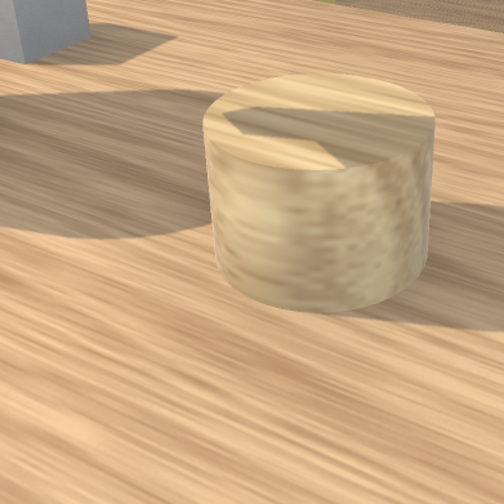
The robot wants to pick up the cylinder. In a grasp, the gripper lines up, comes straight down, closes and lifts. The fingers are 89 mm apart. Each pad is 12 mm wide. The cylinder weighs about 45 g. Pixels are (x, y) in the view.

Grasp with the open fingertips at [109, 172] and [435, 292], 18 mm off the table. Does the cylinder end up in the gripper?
No.
